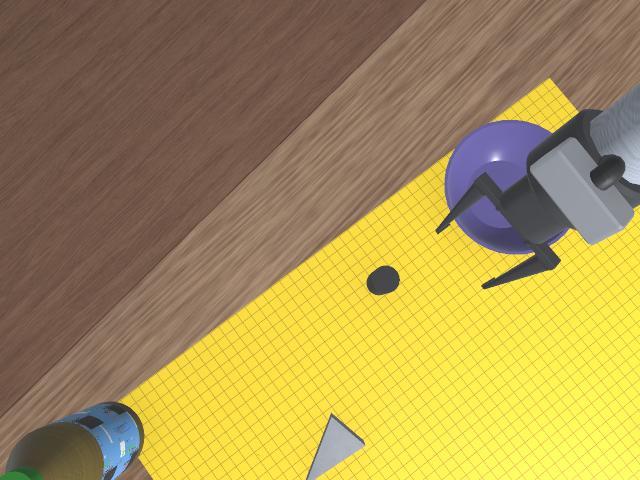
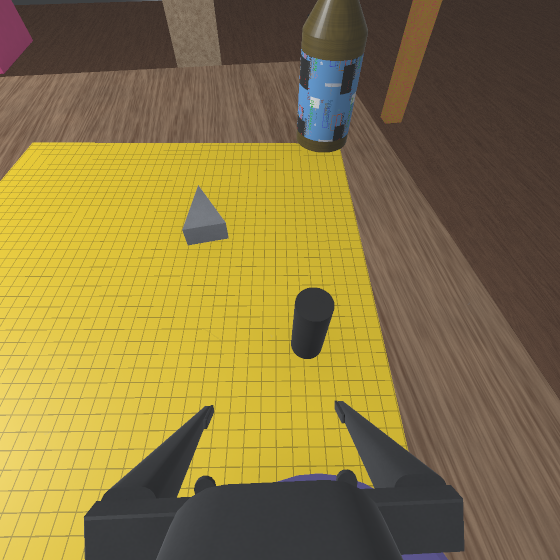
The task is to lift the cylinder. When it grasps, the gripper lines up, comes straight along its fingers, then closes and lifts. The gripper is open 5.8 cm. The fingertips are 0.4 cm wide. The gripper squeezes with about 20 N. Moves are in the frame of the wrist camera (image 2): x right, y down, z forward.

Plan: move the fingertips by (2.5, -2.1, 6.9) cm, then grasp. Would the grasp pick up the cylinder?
Yes.
